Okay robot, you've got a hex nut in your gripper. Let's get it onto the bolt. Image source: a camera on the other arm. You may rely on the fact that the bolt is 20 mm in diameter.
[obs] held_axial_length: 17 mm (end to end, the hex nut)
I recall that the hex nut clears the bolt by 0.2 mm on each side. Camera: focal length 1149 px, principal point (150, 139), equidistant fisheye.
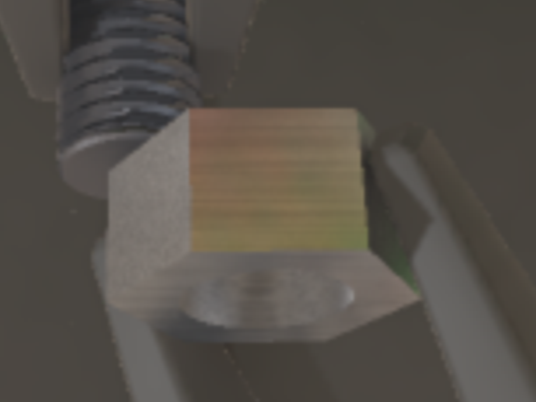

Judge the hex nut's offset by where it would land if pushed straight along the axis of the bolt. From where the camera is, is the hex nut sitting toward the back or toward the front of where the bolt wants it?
front
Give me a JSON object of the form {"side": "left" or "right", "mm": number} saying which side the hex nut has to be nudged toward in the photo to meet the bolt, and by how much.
{"side": "left", "mm": 16.1}
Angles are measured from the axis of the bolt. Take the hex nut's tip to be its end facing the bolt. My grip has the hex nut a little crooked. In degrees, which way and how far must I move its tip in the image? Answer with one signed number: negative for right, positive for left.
2.0°
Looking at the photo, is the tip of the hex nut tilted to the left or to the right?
To the right.
